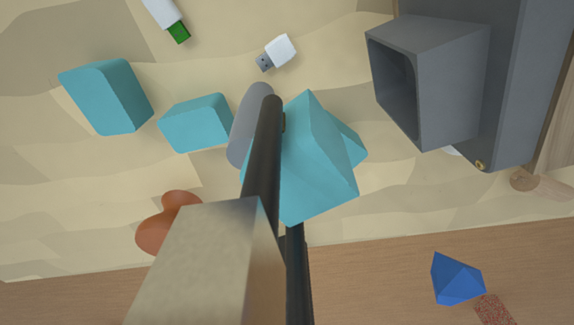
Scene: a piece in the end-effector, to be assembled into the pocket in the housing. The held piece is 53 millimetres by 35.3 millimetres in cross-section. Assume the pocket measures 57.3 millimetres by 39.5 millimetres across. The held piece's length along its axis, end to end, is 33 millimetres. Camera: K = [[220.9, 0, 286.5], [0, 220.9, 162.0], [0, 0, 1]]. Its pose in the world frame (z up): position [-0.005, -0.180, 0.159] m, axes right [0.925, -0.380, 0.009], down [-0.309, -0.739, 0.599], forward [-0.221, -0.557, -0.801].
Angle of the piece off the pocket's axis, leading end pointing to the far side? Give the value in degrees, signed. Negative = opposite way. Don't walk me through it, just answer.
-9
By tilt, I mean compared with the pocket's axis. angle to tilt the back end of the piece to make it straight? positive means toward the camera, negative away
+9°
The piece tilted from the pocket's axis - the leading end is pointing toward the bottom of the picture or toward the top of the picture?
Up
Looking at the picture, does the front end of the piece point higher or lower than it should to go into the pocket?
higher
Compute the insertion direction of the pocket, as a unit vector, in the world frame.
[1.00, 0.00, 0.00]
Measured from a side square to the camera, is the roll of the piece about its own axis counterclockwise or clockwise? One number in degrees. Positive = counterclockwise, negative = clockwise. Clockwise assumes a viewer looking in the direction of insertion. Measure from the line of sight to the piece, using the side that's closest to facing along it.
-28
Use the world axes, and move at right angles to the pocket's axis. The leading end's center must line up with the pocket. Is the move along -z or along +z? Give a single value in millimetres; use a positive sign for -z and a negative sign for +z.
25.4
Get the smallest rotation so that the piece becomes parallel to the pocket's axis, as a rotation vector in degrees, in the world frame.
[0, 2, -15]
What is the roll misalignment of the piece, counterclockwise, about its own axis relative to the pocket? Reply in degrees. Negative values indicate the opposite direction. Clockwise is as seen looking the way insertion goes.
3
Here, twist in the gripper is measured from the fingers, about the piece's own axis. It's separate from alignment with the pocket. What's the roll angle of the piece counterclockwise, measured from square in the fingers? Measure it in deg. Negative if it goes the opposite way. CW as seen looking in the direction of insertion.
2
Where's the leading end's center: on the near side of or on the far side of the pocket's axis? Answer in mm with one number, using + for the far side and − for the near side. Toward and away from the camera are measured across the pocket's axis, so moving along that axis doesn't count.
-22.1
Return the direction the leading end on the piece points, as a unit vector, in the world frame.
[0.96, 0.27, 0.04]
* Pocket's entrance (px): (389, 85)
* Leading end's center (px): (331, 135)
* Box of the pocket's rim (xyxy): [365, 36, 419, 147]
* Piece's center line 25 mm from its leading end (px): (286, 161)
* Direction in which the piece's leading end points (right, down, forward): [0.79, -0.47, -0.39]
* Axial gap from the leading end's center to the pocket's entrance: 35.0 mm
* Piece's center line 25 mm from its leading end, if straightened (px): (279, 153)
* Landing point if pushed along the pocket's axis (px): (413, 106)
